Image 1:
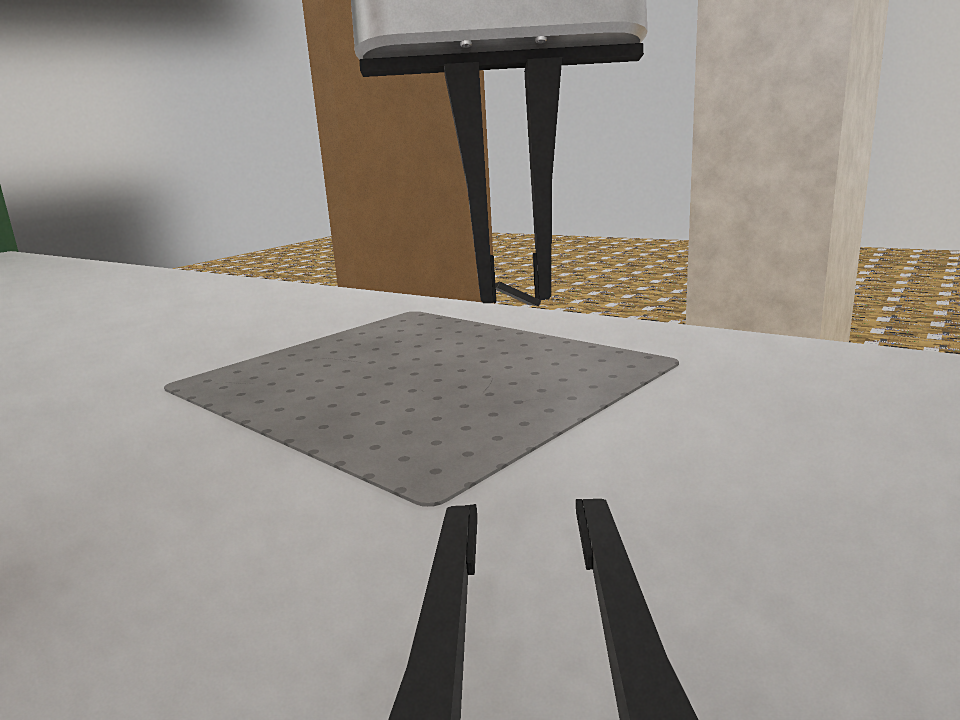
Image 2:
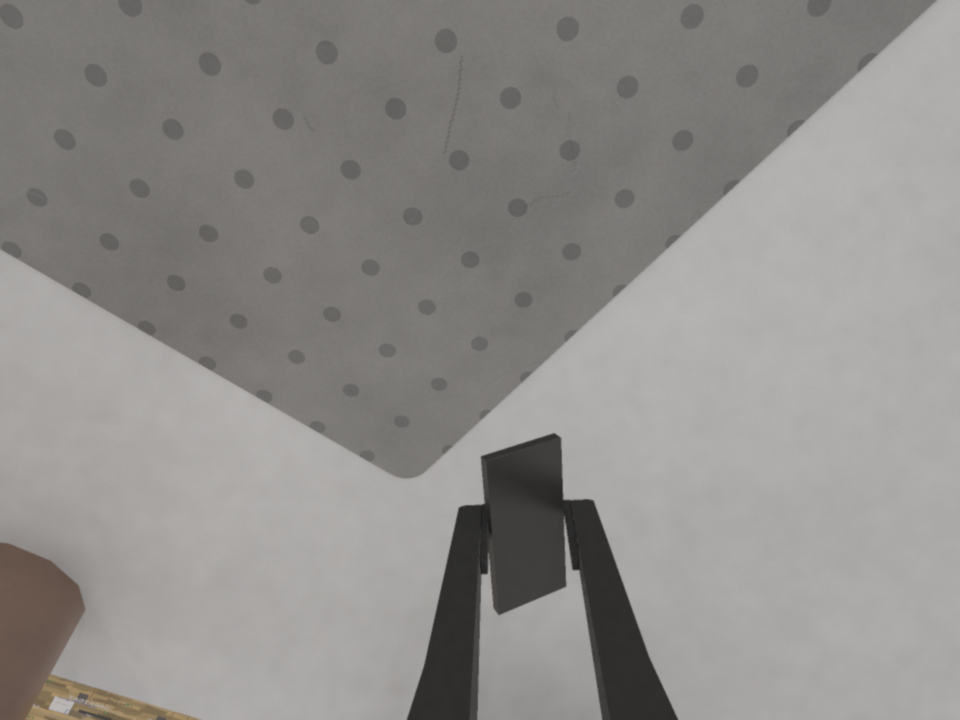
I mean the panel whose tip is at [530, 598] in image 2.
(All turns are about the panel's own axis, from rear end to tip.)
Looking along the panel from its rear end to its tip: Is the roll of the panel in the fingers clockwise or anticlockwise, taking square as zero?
Anticlockwise
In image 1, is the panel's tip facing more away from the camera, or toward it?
Toward
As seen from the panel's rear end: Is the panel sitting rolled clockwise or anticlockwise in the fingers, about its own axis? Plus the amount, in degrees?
Anticlockwise, 28 degrees
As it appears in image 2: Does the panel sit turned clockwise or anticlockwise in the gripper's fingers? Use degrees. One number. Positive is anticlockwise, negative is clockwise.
28
